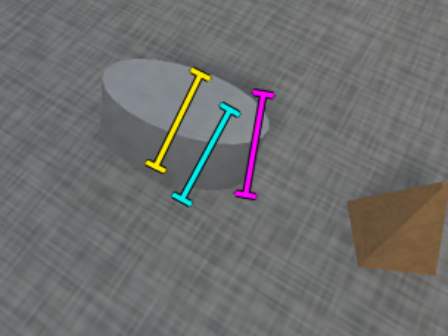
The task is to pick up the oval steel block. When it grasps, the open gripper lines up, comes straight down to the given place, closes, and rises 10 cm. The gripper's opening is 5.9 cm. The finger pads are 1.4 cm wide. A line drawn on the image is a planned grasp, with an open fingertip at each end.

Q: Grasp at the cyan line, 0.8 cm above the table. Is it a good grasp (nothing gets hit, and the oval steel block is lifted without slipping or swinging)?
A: Yes.
